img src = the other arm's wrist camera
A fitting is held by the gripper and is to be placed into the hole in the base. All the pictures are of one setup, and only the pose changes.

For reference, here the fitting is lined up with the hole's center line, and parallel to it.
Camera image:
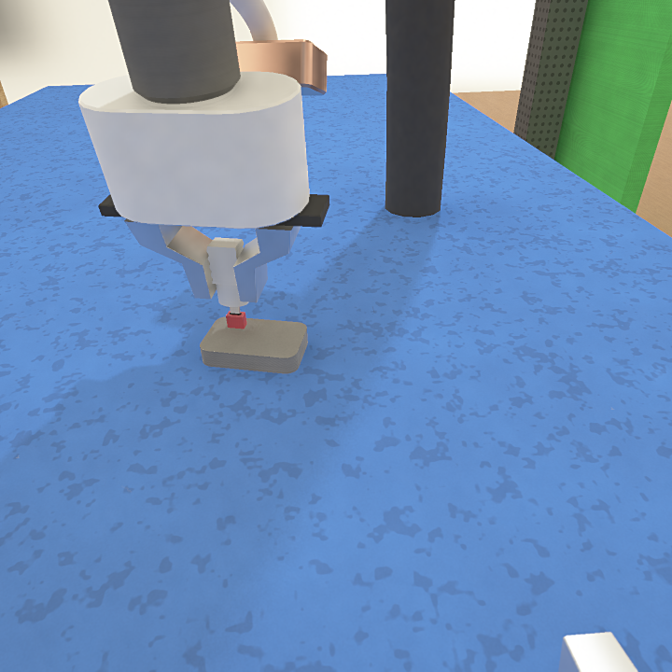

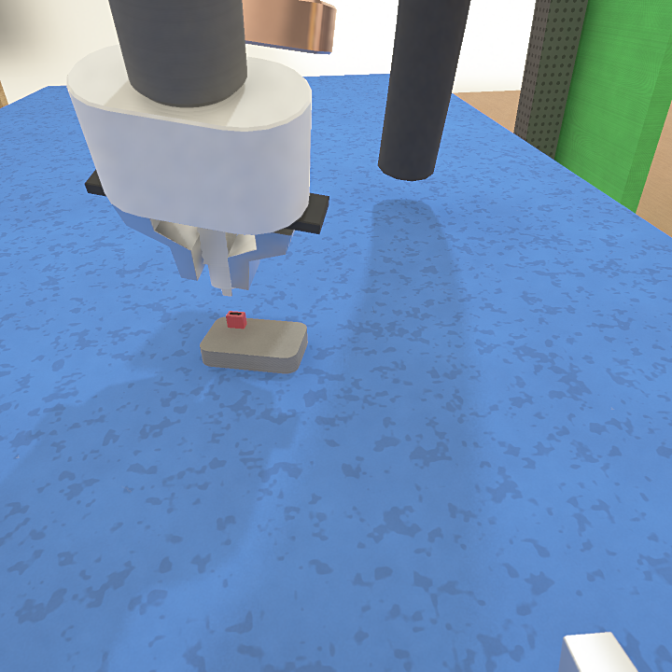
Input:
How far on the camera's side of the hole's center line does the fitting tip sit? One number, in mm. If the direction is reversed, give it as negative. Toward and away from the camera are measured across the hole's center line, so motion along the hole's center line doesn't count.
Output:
-2.6

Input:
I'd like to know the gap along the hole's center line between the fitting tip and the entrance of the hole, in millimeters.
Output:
10.4 mm

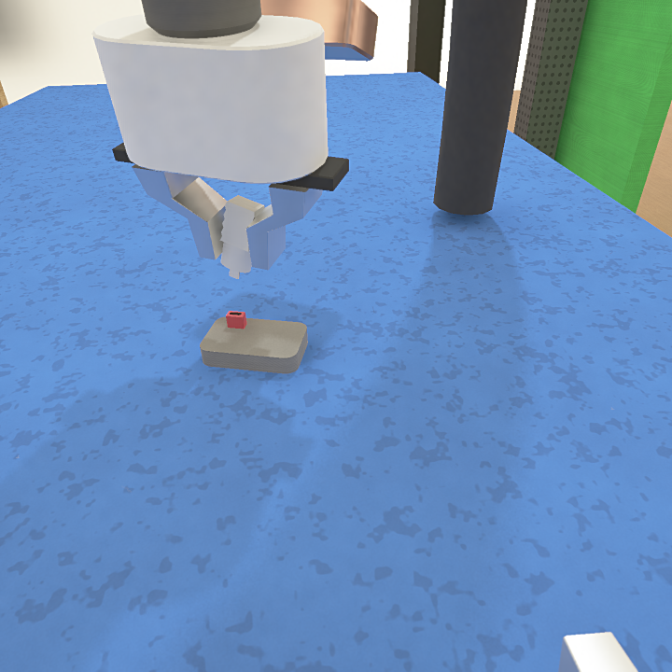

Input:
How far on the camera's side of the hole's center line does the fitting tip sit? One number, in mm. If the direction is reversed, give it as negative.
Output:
0.9

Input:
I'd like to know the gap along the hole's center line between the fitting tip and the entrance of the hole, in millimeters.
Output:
22.5 mm

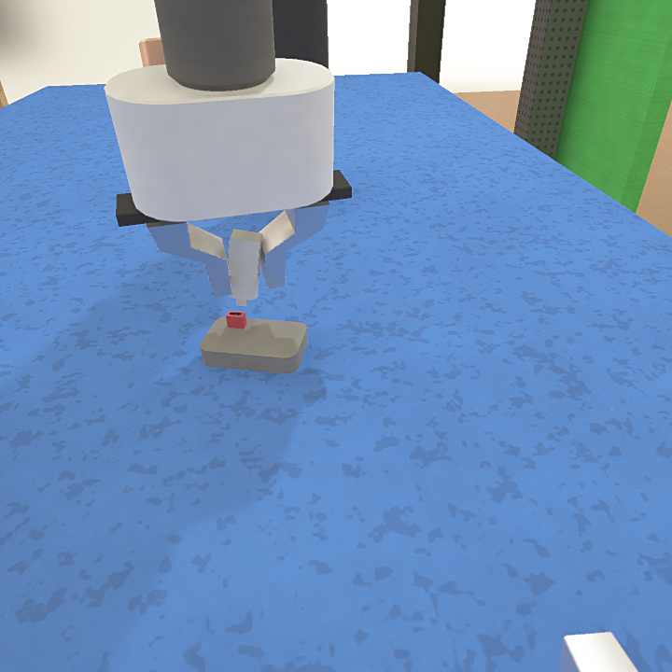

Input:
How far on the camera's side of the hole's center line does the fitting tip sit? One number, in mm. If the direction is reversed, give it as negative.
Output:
-0.5

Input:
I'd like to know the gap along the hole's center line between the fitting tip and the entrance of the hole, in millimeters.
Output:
4.5 mm

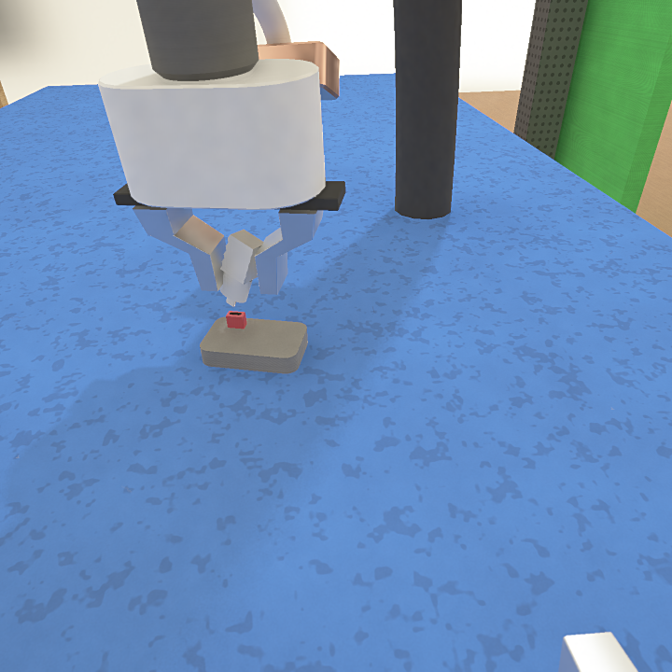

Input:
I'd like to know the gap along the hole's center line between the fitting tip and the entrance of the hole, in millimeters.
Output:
6.2 mm

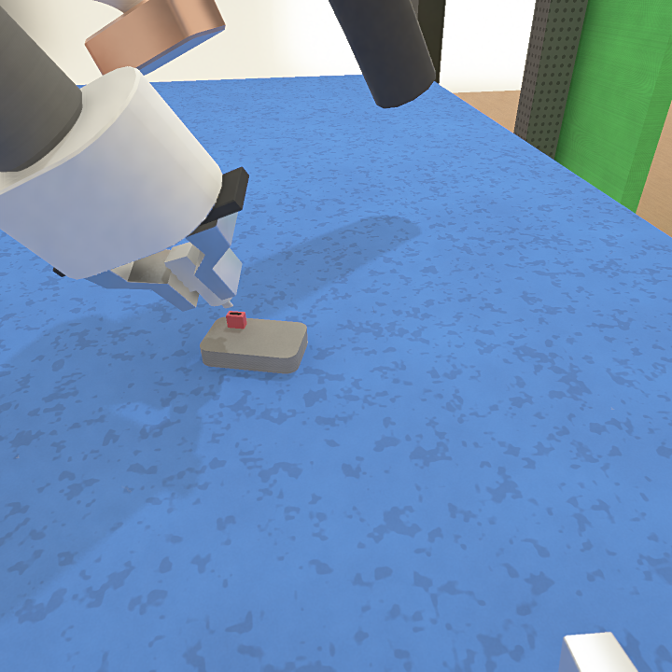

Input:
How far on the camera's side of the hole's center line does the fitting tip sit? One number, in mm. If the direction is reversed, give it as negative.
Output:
3.6

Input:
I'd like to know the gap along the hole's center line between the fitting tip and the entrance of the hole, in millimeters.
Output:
7.0 mm

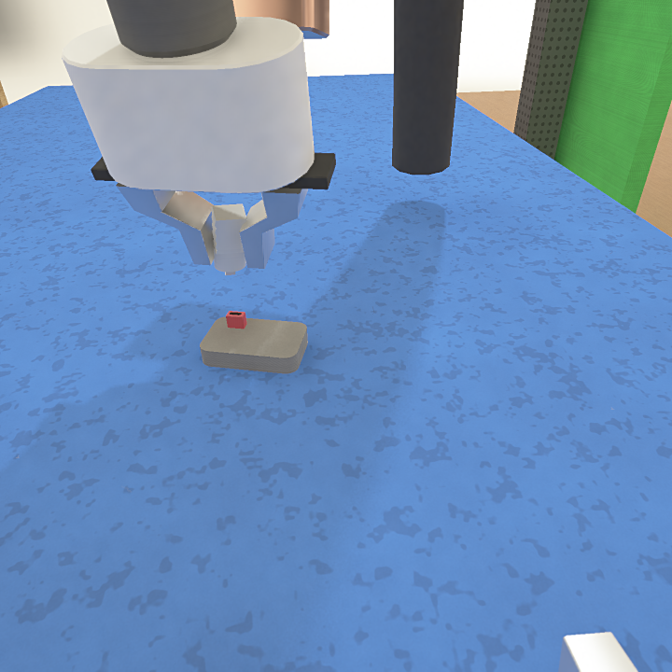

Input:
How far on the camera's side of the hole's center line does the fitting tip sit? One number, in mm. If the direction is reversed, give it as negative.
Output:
-5.3

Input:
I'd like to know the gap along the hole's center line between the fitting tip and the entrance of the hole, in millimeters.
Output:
21.2 mm

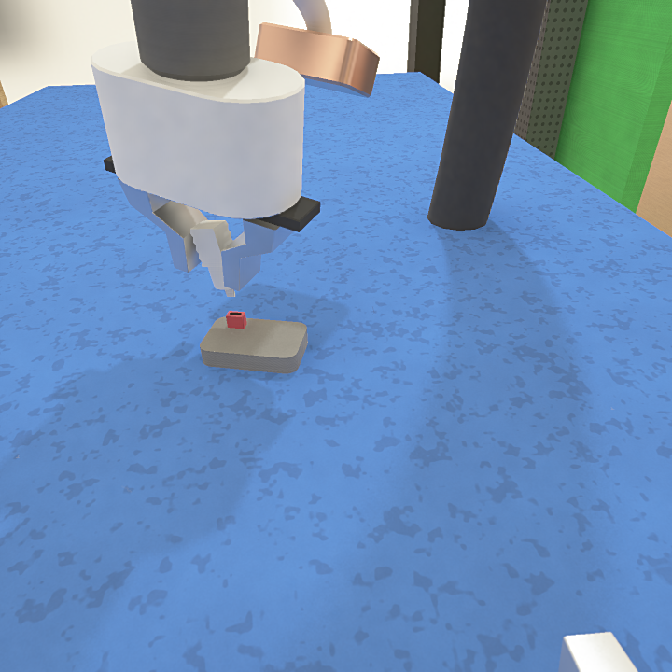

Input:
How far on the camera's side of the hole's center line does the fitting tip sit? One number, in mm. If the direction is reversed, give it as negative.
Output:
-4.5

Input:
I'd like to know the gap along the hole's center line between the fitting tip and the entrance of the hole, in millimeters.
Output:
8.5 mm
